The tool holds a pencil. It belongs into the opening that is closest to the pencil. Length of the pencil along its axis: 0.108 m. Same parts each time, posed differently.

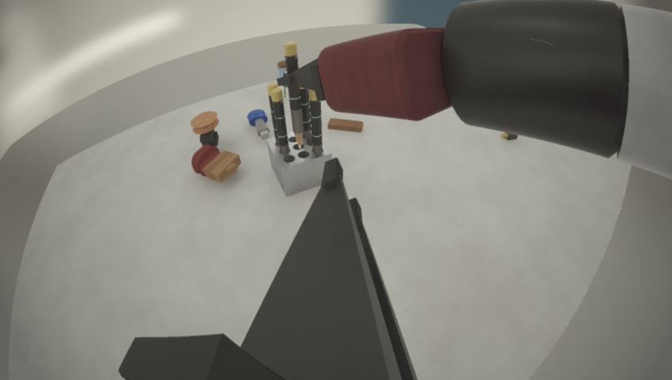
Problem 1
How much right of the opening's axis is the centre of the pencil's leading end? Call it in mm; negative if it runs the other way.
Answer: -2.9

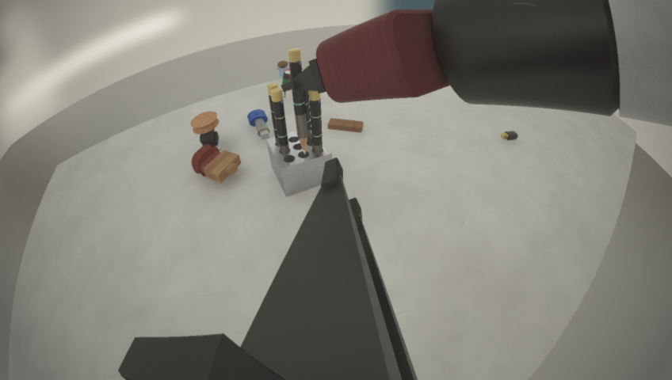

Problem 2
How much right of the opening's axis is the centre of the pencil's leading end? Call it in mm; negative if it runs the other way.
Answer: 1.4
